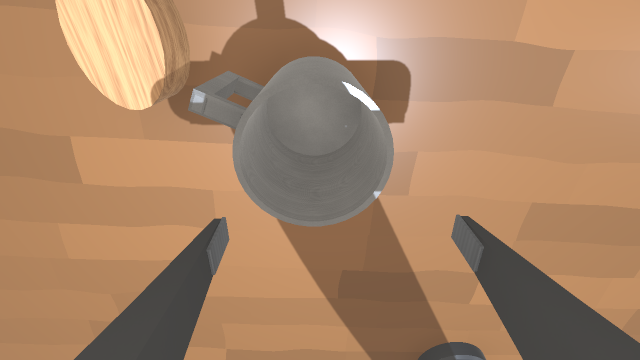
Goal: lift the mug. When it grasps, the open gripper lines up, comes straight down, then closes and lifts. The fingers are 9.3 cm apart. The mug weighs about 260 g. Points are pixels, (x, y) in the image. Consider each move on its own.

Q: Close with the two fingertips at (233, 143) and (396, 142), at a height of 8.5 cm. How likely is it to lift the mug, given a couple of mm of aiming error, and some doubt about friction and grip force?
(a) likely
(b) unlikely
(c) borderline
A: a

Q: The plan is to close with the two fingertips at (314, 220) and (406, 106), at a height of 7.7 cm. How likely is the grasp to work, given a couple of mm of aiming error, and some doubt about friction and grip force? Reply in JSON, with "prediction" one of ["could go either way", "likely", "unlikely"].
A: {"prediction": "unlikely"}

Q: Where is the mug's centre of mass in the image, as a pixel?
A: (305, 123)

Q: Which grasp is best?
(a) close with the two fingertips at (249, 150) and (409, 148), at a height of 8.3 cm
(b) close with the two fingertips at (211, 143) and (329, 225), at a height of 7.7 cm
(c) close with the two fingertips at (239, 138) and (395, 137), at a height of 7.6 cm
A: (c)

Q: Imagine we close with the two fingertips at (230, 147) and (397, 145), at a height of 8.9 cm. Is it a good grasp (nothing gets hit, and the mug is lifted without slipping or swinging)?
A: Yes

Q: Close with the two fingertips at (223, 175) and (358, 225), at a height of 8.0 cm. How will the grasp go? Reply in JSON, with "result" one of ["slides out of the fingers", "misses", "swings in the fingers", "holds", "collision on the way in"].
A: {"result": "slides out of the fingers"}

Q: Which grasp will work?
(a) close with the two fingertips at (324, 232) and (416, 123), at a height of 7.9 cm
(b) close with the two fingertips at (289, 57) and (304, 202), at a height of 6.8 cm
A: (b)

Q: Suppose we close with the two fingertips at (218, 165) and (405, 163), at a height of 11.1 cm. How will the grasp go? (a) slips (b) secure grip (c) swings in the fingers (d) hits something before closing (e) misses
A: e

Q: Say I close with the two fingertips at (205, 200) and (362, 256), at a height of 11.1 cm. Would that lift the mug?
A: No
